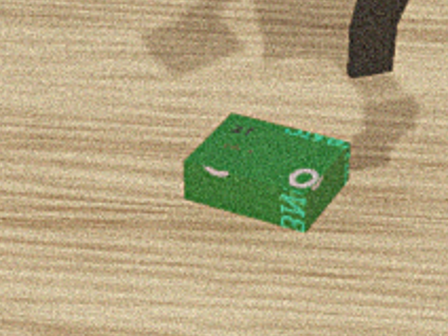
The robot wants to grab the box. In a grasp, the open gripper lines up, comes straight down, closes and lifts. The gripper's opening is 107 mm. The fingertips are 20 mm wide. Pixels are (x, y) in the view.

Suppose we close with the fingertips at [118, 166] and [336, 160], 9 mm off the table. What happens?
A finger hits the box on the way in.
